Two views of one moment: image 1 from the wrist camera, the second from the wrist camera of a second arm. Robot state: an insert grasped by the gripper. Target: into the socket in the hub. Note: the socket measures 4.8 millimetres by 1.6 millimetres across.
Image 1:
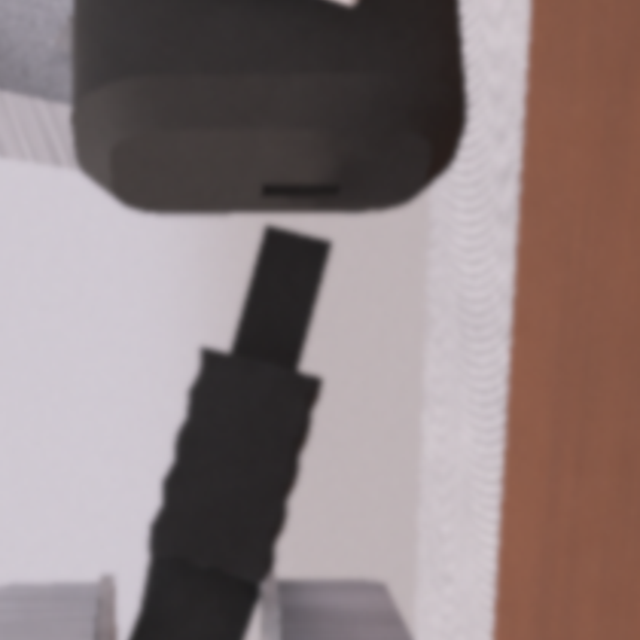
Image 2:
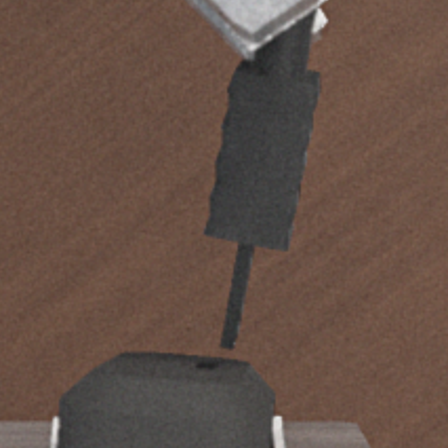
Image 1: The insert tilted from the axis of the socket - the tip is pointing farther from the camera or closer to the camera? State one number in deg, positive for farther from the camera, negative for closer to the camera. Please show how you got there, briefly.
If it were straight, the insert would be seen about 65° from end-on
It's seen about 72° from end-on
Its tail end leans 72 - 65 = 7° farther from the camera, so its tip points closer to the camera
Answer: -7

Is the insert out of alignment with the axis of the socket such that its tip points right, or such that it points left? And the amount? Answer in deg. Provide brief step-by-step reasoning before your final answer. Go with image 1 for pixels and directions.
Tip at (298, 235)
20 mm back along its center line: (214, 542)
If it were straight, that would be at (310, 545)
The difference has a component of 96.9 px left
At about 16.93 px/mm, that's 96.9 / 16.93 = 5.7 mm
Its tail end leans asin(5.7 / 20) = 17° that way, so its tip points right
Answer: right, 17°
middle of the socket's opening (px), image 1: (300, 190)
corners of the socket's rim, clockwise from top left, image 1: (262, 184), (340, 183), (338, 195), (261, 196)
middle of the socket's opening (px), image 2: (206, 365)
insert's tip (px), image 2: (229, 339)
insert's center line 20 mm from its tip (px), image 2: (274, 95)
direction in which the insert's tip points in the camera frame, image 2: [-0.15, 0.94, 0.31]
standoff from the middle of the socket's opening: 2.3 mm
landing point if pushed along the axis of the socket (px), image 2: (227, 367)
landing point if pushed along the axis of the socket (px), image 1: (297, 202)

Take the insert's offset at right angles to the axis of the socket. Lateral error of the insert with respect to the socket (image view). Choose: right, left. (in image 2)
Right

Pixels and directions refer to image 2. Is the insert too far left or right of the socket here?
right
